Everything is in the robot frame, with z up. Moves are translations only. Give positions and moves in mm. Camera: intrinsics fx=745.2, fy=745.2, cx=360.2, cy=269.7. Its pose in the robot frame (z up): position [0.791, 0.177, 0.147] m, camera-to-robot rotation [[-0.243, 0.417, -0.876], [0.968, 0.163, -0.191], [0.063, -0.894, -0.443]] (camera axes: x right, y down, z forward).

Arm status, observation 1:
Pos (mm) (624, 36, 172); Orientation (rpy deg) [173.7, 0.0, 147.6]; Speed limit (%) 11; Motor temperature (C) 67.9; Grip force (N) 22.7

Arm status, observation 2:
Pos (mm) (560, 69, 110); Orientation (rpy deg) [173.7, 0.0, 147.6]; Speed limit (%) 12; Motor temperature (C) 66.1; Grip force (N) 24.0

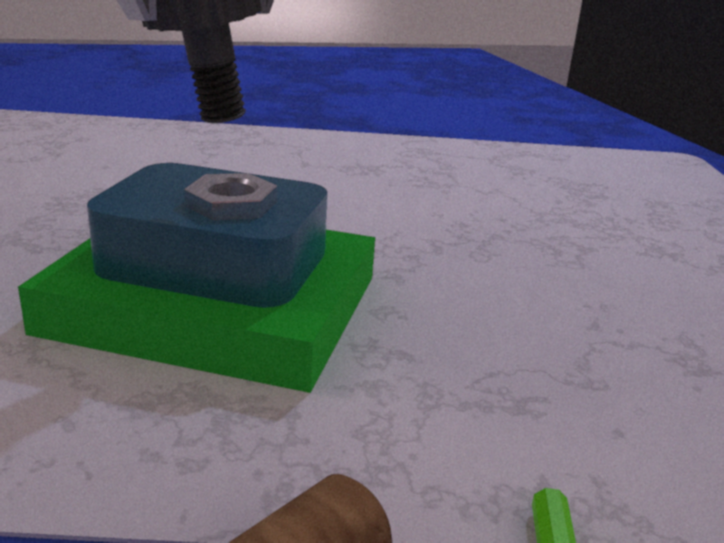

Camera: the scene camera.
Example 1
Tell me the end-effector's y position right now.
69 mm
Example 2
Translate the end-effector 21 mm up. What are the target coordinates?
(560, 69, 131)
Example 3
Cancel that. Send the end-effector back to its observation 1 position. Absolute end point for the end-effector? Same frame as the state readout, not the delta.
(624, 36, 172)
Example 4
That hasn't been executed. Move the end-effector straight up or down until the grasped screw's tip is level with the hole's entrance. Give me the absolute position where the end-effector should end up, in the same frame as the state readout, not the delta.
(560, 69, 85)
